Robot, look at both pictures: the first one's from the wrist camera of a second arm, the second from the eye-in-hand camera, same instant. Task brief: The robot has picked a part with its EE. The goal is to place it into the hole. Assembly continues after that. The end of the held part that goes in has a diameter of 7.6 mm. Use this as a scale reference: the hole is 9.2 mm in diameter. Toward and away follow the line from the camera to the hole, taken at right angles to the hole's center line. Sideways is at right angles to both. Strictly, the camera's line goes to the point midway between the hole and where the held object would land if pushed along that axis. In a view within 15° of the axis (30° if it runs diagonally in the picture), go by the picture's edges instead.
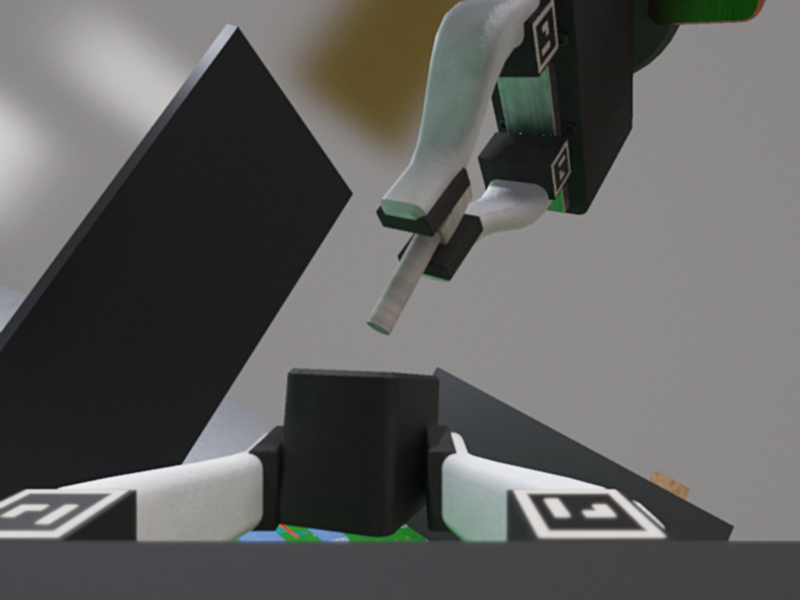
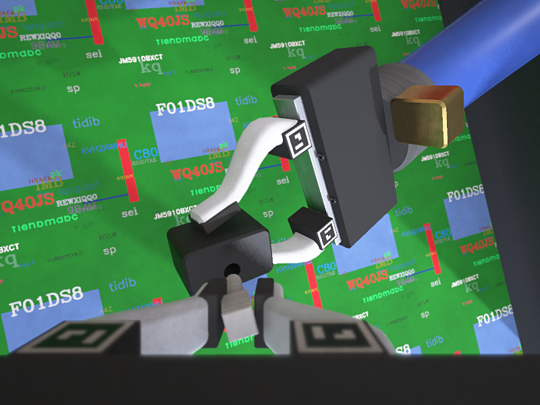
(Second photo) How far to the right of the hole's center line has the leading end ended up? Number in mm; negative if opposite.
-2.8

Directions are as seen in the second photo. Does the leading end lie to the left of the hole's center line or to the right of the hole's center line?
Left

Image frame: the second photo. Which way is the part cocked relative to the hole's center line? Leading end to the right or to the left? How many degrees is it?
Right, 6.5°

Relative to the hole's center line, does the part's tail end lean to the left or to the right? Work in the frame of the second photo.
Left

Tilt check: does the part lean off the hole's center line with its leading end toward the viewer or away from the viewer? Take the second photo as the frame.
Away

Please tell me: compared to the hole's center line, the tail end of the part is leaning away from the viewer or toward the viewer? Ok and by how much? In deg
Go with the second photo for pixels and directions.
Toward, 25.4°

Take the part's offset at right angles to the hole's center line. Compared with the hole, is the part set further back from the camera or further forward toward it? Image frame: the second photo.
Further forward

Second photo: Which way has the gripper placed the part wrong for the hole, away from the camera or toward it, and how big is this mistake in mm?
Toward the camera, 4.2 mm.
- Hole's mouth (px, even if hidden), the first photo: (361, 371)
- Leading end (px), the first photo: (378, 328)
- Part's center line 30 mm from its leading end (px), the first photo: (424, 243)
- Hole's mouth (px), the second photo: (232, 271)
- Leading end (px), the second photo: (233, 281)
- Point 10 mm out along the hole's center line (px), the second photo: (239, 280)
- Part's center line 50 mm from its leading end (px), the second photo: (239, 319)
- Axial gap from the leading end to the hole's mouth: 12.5 mm
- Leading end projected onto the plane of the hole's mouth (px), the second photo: (223, 269)
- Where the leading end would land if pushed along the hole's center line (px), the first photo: (375, 372)

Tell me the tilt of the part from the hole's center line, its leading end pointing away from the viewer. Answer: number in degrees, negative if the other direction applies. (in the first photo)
-8.2

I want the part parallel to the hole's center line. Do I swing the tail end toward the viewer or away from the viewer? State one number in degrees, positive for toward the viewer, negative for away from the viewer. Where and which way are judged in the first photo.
8.2
